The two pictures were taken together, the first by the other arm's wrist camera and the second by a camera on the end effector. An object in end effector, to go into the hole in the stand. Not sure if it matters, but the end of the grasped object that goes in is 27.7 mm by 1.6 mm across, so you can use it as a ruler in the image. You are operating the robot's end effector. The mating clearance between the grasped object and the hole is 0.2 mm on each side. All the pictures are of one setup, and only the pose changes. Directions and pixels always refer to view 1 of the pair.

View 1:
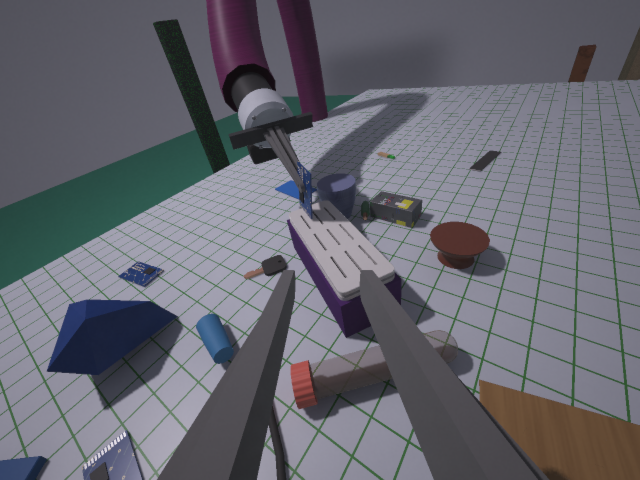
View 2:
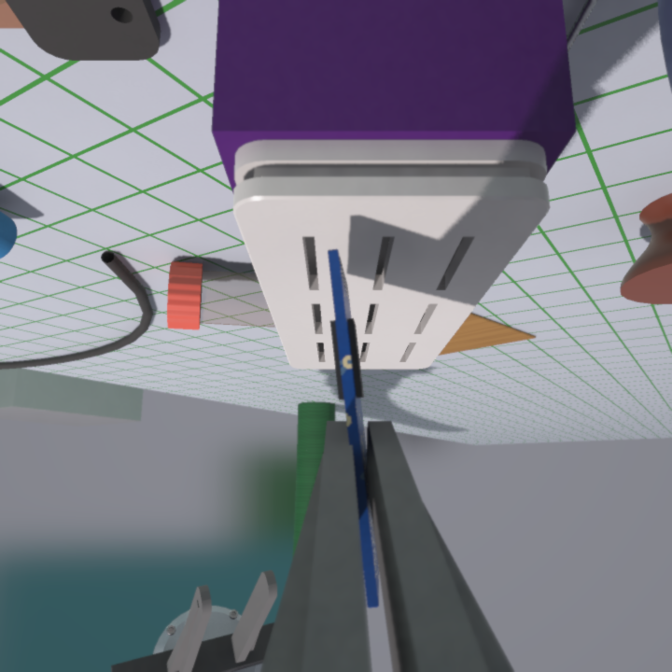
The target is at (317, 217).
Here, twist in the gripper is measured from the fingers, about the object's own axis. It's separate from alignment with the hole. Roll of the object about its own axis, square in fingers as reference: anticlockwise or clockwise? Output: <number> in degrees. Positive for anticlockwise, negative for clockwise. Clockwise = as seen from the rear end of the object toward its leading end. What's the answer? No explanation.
4
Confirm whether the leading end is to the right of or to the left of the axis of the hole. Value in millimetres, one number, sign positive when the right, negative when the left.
-10.7
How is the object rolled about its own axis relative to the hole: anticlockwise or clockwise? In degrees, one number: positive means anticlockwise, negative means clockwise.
4
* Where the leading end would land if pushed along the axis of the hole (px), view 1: (306, 215)
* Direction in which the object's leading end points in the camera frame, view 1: [0.01, 0.76, 0.65]

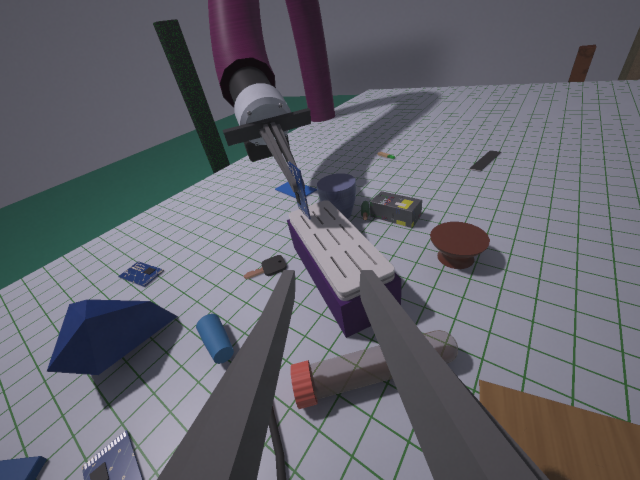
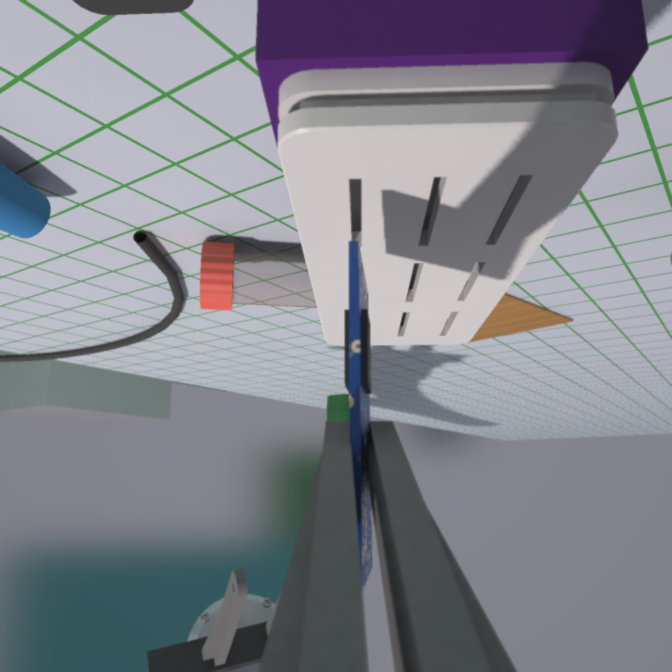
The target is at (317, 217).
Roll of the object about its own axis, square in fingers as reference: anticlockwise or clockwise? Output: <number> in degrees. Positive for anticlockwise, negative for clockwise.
6
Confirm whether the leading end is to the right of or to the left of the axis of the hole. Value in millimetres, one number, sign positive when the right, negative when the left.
-12.2
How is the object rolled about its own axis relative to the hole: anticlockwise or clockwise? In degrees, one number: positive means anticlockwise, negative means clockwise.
4
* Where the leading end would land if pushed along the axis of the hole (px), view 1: (306, 221)
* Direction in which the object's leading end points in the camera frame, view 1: [0.16, 0.80, 0.58]

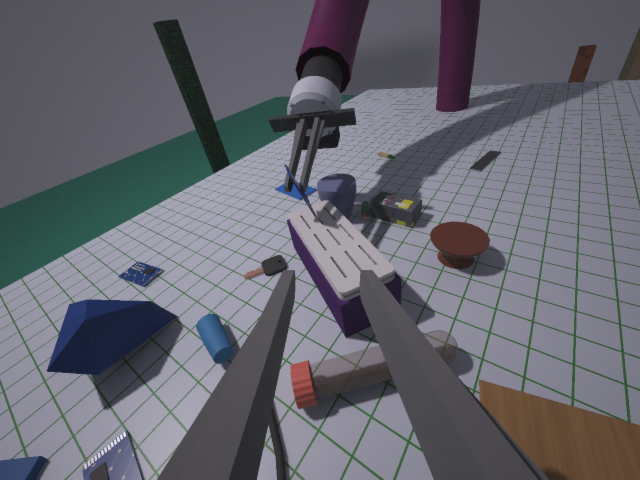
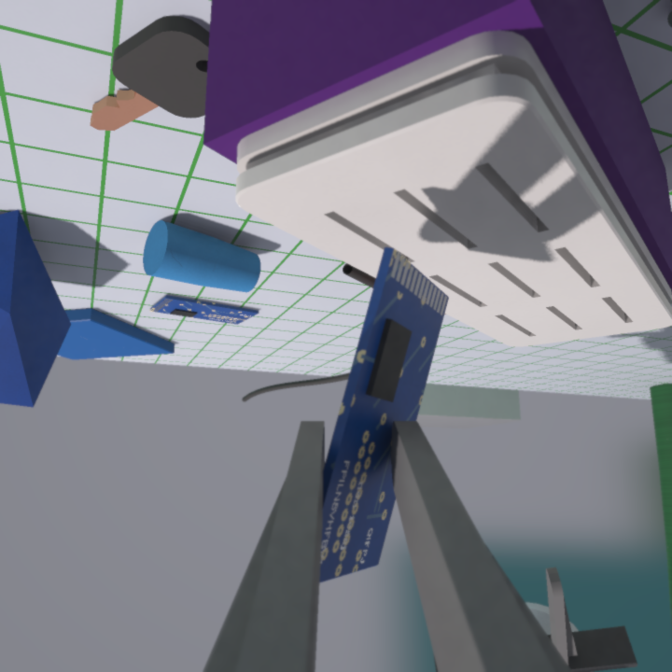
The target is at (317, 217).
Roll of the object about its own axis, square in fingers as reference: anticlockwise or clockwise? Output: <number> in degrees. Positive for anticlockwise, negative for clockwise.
28
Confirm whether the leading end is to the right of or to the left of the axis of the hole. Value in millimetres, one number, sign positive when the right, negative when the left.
-3.4
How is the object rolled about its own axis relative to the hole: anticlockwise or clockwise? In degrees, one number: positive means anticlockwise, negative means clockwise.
-9
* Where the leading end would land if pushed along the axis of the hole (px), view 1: (314, 217)
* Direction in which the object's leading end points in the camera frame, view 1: [0.44, 0.67, 0.59]
